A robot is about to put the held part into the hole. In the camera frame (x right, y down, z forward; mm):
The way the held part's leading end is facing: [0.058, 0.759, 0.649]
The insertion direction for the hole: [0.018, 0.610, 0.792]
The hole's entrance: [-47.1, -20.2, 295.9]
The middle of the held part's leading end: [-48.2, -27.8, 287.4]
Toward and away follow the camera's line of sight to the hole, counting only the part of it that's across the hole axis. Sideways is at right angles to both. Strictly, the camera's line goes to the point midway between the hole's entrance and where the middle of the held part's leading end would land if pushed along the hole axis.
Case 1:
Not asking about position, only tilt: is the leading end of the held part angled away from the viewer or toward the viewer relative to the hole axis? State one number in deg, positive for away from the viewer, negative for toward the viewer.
-12
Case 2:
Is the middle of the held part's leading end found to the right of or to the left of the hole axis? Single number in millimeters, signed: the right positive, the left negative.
-0.6
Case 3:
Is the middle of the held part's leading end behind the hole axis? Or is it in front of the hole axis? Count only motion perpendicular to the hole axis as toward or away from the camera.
behind
